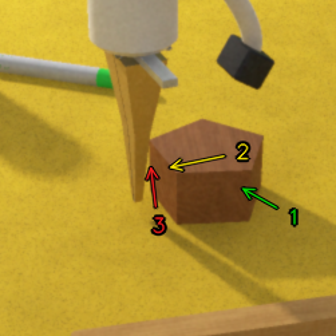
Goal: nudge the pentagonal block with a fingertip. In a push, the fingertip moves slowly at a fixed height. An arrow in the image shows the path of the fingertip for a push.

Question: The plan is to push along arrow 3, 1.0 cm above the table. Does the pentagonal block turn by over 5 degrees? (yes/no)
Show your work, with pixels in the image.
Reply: The push goes from (155, 207) to (150, 168).
In the image, it goes mostly up.
The center of mass is at (208, 172). Projected to the push's height, it's at (207, 184).
The push's line passes left of the center of mass.
Pushing up, left of the center of mass, turns it clockwise.
Answer: yes
